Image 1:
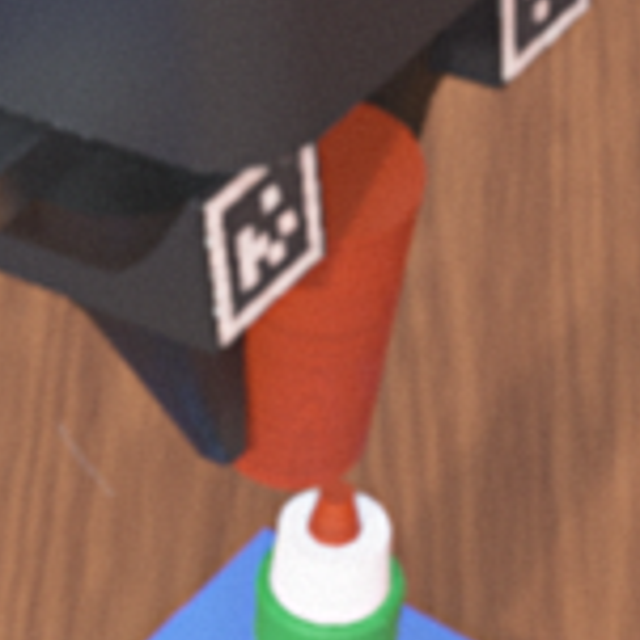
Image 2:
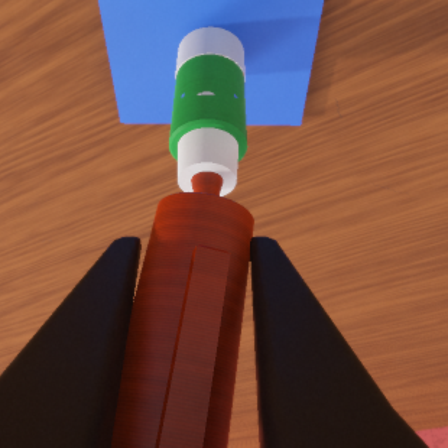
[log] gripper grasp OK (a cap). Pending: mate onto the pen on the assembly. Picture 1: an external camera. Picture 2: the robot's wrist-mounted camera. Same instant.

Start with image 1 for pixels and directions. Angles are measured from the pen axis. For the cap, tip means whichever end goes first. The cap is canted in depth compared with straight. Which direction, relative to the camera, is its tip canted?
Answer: Away from the camera
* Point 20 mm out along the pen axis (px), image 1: (347, 360)
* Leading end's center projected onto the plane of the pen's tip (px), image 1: (288, 465)
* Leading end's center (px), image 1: (291, 425)
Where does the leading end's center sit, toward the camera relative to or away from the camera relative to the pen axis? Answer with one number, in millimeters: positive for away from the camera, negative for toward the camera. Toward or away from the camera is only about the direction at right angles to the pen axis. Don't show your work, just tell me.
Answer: +4
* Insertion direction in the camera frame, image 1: [0.05, 0.69, 0.72]
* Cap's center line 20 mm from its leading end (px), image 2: (182, 340)
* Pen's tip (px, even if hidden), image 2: (206, 205)
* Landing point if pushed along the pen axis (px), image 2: (206, 184)
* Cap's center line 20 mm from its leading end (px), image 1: (309, 321)
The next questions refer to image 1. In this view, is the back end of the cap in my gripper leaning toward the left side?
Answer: No
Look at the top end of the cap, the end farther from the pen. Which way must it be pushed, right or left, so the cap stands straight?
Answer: Left
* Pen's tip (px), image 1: (337, 492)
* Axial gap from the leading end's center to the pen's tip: 6 mm
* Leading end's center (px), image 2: (205, 214)
